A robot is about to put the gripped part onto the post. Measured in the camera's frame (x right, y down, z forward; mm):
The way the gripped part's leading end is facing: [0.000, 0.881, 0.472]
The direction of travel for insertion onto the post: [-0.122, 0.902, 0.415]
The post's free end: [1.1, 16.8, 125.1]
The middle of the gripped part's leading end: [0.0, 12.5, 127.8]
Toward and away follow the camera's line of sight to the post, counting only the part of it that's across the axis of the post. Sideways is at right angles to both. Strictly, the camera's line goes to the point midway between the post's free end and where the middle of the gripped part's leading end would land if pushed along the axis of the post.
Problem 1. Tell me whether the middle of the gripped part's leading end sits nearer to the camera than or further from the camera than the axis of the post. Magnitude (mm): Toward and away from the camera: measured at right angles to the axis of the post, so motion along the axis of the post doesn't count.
4.1 mm further
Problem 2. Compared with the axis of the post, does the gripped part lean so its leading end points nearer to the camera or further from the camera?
further
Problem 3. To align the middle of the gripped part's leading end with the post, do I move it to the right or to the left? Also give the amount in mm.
1.8 mm right
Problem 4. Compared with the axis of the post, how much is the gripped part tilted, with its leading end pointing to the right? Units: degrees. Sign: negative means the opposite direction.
+7
